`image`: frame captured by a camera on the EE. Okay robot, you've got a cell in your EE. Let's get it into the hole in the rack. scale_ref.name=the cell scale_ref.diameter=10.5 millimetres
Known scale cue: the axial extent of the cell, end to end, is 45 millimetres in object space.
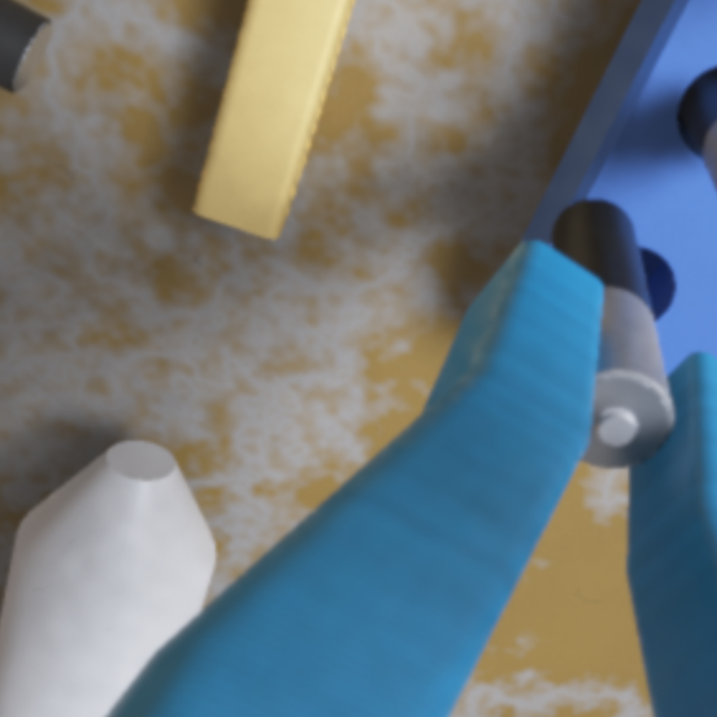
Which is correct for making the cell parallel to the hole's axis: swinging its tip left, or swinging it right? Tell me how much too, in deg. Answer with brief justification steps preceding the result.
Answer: Tip at (593, 237)
30 mm back along its center line: (607, 350)
If it were straight, that would be at (616, 357)
The difference has a component of 7.5 px left
At about 9.9 px/mm, that's 7.5 / 9.9 = 0.8 mm
Its rear end leans asin(0.8 / 30) = 2° that way, so its tip points right
Answer: Left, 2°
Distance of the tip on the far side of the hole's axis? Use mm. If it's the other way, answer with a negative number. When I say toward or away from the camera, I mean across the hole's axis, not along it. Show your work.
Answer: Tip at (593, 237), hole at (629, 289)
Gap along the axis ≈ 7.3 mm
Pushed straight in, it lands at (589, 214)
Its miss has a component of 81.3 px closer to the camera
Scale that way ≈ 6.87 px/mm
Offset = 81.3 / 6.87 = 11.8 mm
Answer: -11.8
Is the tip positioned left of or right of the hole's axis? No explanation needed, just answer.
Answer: Left
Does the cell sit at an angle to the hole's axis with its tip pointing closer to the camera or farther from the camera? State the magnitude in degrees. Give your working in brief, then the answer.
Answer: Tip at (593, 237)
30 mm back along its center line: (607, 350)
If it were straight, that would be at (616, 357)
The difference has a component of 8.5 px closer to the camera
At about 8.56 px/mm, that's 8.5 / 8.56 = 1.0 mm
Its rear end leans asin(1.0 / 30) = 2° that way, so its tip points farther from the camera
Answer: Farther, 2°
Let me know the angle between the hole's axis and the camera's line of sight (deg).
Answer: 27°
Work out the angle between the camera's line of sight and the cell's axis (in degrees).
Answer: 22°
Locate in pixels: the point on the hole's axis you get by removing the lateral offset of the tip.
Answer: (635, 313)
